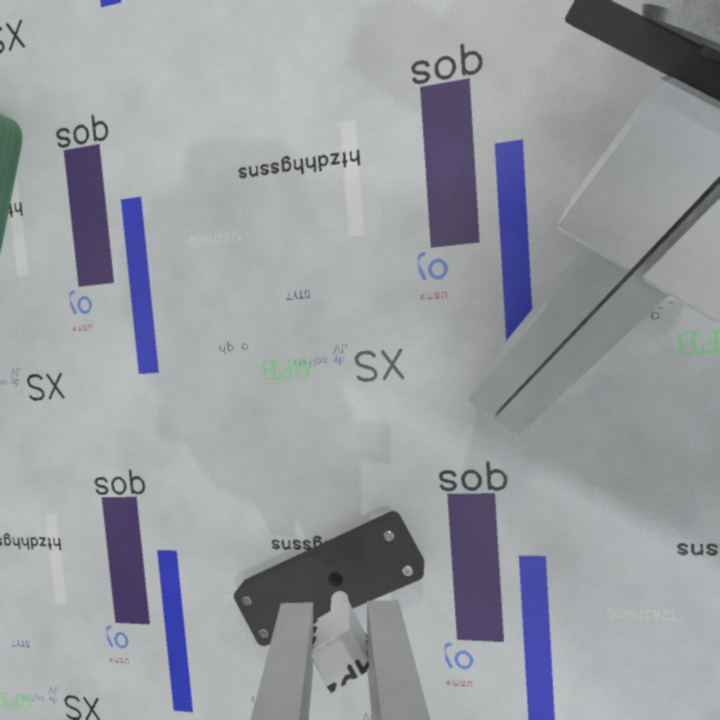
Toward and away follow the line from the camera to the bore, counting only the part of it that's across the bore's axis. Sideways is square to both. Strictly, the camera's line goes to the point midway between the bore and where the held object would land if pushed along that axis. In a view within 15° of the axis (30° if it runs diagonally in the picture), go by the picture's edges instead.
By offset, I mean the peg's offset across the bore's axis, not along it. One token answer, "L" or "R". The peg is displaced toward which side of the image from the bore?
R

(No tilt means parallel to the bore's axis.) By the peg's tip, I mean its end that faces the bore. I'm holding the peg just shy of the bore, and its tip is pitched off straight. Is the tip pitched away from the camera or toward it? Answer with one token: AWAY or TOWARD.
AWAY

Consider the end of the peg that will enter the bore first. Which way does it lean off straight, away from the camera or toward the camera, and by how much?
Away from the camera, 11°

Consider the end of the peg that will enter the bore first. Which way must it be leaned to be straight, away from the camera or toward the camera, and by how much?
Toward the camera, 11°

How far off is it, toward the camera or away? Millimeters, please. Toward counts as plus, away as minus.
+6 mm

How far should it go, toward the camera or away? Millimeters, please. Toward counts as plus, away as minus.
-6 mm

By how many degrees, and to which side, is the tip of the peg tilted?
10° to the left

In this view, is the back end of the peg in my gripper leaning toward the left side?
No

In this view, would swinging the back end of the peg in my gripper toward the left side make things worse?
No
